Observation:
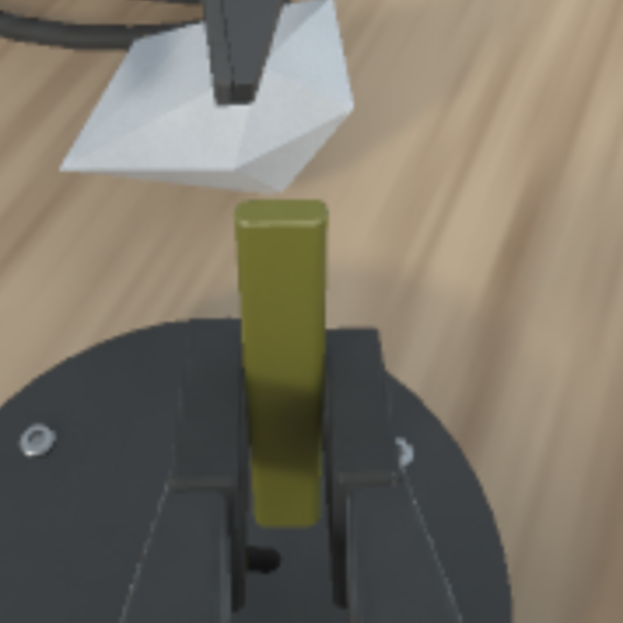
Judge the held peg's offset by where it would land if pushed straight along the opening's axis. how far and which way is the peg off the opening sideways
5 mm right
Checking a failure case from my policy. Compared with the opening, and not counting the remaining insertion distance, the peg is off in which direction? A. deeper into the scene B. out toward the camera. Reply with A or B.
A
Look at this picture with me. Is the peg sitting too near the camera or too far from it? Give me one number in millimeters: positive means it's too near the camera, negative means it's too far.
-1 mm
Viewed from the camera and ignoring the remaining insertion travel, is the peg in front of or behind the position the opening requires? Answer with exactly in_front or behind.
behind
